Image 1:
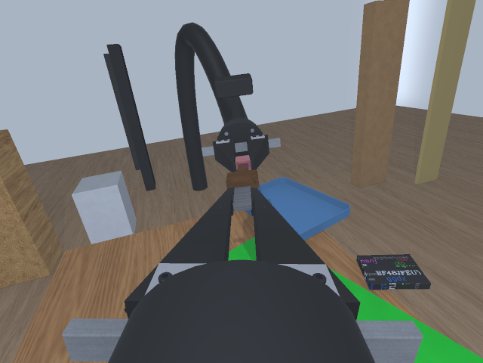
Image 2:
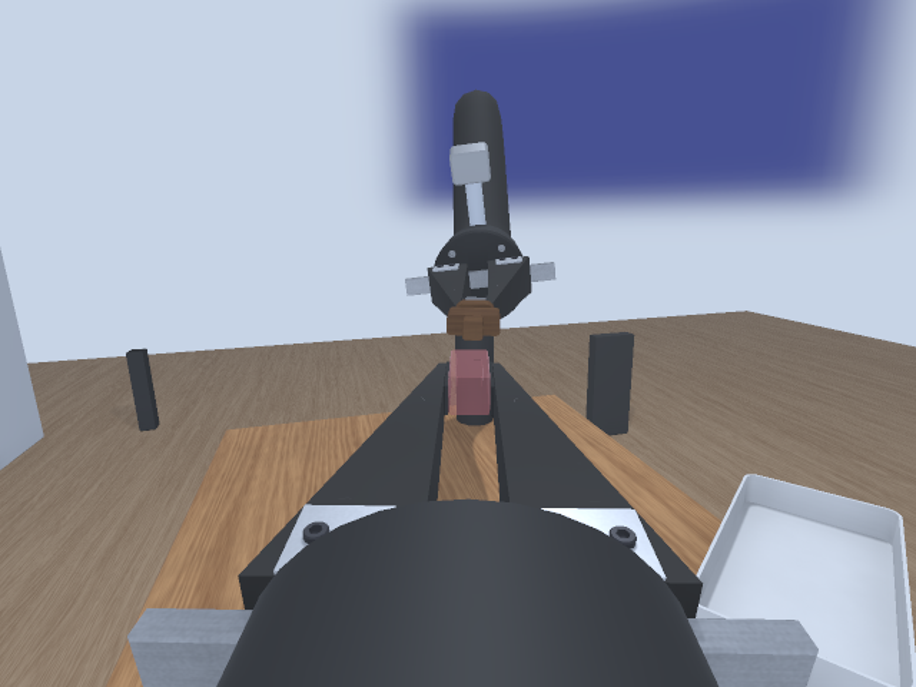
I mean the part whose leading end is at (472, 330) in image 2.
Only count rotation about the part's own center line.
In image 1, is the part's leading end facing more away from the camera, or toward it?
Away
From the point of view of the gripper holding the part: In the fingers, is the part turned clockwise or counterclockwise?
Counterclockwise
